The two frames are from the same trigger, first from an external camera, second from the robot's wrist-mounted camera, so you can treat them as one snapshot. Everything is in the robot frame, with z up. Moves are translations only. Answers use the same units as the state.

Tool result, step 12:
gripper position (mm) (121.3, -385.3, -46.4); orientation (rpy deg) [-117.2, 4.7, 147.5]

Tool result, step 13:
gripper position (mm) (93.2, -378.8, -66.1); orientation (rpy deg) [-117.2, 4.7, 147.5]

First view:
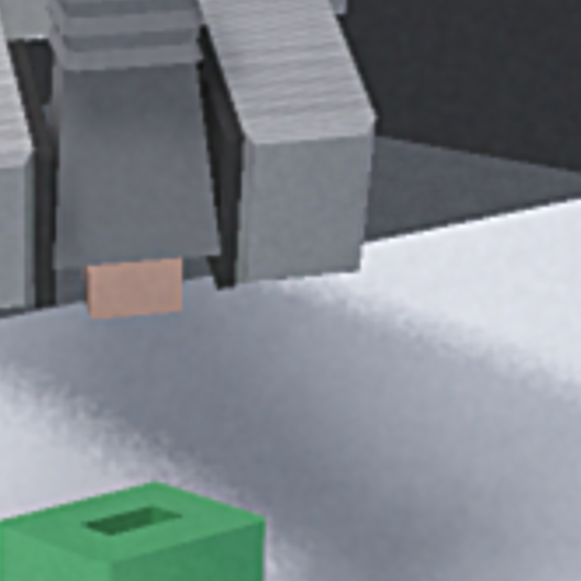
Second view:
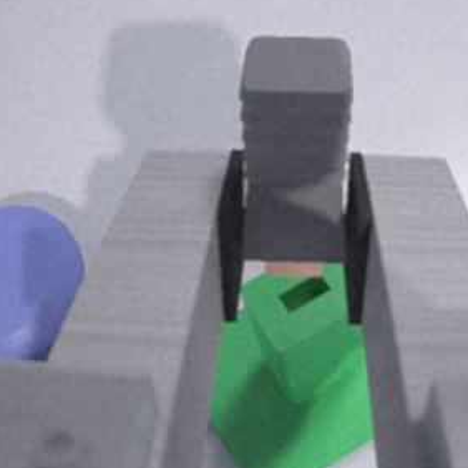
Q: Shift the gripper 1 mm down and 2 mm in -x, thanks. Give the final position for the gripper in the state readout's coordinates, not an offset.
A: (91.2, -378.8, -67.1)
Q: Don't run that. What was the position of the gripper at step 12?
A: (121.3, -385.3, -46.4)
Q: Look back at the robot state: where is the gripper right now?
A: (93.2, -378.8, -66.1)
